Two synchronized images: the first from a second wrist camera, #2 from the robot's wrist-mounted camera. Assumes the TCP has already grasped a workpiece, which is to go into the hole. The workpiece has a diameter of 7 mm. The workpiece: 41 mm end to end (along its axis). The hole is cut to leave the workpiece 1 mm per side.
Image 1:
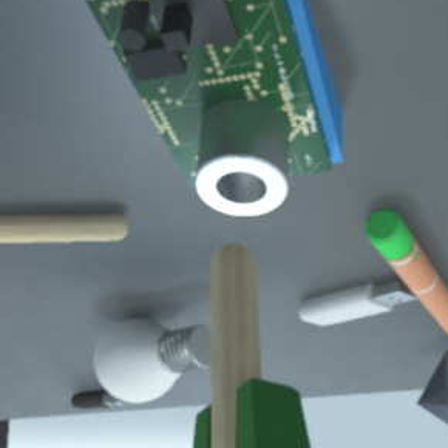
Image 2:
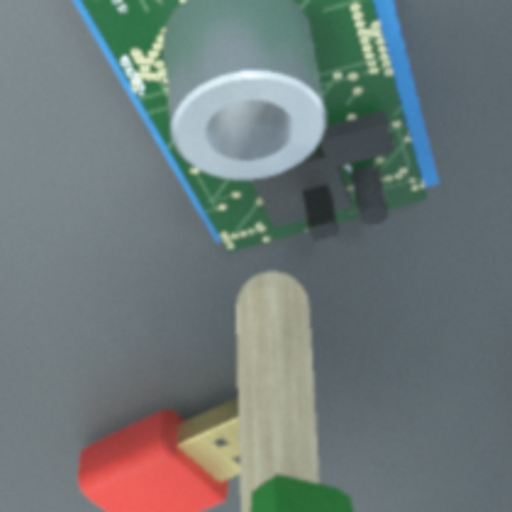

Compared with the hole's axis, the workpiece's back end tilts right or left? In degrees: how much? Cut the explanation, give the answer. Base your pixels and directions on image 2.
left, 5 degrees

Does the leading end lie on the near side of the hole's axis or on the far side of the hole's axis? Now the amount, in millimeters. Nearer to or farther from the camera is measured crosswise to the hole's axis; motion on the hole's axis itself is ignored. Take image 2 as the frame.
far side, 4.5 mm

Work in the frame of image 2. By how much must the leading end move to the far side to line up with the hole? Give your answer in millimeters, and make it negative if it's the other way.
-4.5

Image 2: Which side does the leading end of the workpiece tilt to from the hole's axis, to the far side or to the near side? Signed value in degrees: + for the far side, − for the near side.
0
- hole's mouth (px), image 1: x=241, y=188
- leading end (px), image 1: x=233, y=247
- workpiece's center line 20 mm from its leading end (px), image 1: x=236, y=366
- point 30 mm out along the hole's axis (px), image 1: x=230, y=348
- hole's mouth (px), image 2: x=250, y=131
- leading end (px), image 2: x=271, y=278
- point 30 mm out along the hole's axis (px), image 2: x=286, y=389
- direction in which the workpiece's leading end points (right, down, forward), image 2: [-0.06, -0.89, 0.45]
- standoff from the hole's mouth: 15.0 mm
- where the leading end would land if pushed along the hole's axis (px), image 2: x=254, y=160
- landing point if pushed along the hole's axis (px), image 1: x=238, y=170

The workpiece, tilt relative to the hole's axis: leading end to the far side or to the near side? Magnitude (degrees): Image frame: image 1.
far side, 1 degree
